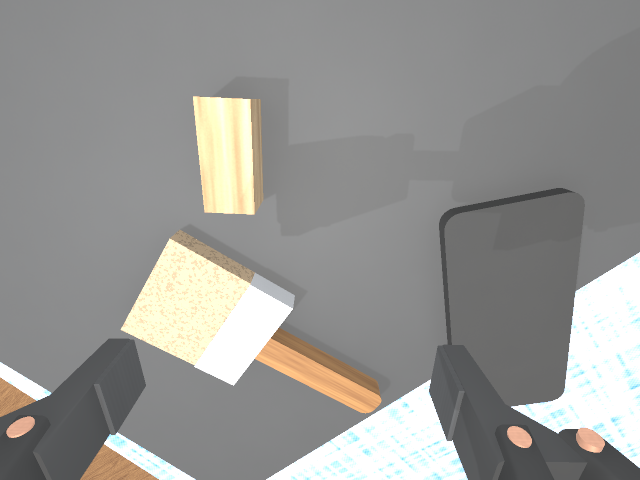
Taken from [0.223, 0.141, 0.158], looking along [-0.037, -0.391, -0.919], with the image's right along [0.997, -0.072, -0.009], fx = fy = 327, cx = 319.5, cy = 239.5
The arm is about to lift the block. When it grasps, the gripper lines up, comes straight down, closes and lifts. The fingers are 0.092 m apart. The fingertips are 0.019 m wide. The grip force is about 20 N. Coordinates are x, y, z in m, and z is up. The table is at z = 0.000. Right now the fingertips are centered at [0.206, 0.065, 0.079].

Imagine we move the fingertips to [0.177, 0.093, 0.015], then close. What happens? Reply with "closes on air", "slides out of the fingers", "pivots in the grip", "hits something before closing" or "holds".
holds

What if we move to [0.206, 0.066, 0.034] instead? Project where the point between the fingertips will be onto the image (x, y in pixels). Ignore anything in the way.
[296, 285]

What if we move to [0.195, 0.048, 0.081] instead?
[257, 411]

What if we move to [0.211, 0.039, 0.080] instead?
[307, 423]

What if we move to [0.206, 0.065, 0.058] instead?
[292, 324]

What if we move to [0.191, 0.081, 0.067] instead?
[237, 303]

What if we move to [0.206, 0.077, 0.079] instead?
[282, 334]

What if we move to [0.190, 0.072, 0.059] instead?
[245, 311]

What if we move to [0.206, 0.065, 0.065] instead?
[290, 336]
